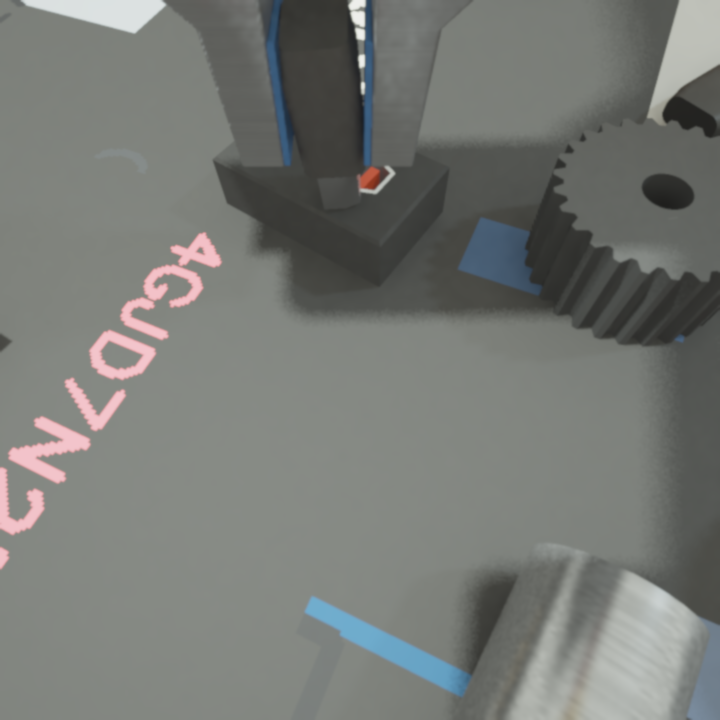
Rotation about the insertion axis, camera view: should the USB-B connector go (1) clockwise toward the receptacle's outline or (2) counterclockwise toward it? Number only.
1

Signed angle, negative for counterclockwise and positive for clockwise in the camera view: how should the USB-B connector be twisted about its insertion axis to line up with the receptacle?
35.2°

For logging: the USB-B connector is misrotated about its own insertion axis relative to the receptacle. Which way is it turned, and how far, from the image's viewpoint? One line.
counterclockwise 35.2 degrees

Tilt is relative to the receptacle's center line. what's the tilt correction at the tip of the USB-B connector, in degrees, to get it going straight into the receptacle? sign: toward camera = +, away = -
+7.5°

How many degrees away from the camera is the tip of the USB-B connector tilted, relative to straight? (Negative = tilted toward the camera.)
7.5°

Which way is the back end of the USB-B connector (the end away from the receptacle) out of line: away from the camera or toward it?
Toward it

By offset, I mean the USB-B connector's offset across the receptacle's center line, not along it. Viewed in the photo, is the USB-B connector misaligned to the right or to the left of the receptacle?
Left

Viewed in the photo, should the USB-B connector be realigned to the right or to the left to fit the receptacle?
Right

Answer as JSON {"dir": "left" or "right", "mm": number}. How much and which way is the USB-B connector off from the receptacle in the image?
{"dir": "left", "mm": 5.2}

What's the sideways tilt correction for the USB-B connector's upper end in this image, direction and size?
Right, 3.5°

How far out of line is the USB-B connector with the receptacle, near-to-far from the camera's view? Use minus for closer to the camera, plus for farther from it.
-6.0 mm
